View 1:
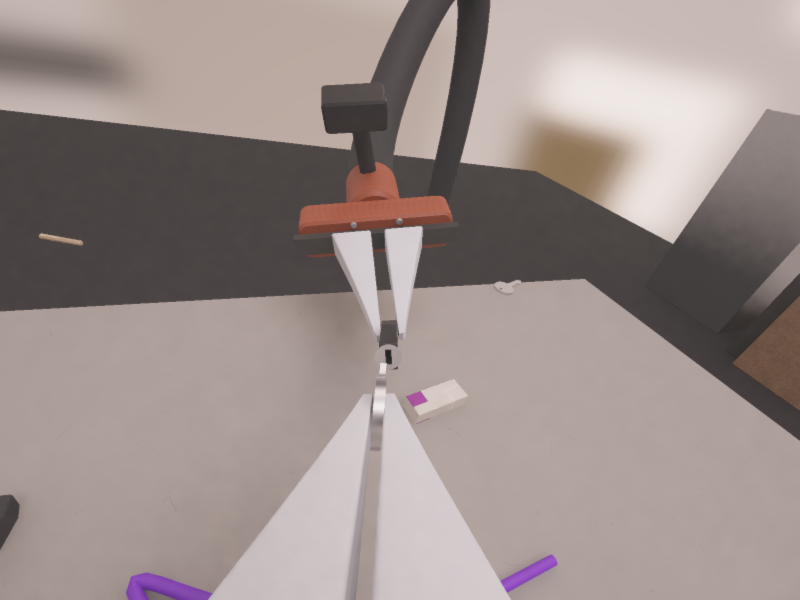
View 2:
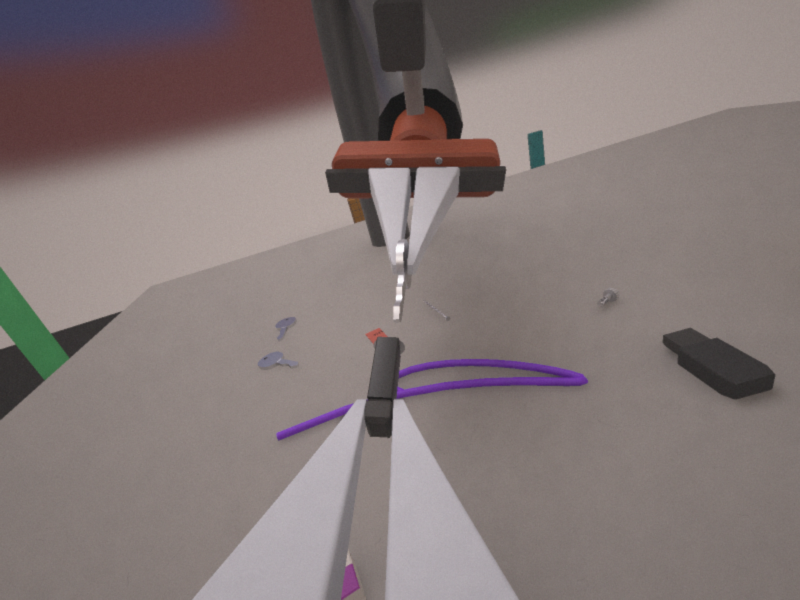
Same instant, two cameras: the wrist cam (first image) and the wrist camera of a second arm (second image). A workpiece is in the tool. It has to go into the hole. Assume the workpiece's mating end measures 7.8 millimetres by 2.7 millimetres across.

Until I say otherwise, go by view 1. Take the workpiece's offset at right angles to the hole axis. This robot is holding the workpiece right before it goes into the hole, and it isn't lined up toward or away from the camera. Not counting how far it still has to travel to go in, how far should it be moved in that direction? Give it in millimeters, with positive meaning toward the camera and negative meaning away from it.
-1.9 mm

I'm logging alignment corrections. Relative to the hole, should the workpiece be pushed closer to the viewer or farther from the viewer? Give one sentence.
It should be pushed farther from the viewer.

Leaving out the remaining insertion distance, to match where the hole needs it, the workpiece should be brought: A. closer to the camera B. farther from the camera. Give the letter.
B

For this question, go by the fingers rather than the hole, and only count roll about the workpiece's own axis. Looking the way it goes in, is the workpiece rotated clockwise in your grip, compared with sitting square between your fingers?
Yes

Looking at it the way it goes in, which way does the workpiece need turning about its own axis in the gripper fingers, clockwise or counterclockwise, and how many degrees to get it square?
6° counterclockwise

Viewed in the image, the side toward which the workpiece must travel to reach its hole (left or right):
Right

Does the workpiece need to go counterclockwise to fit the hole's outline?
Yes

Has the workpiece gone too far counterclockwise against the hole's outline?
No
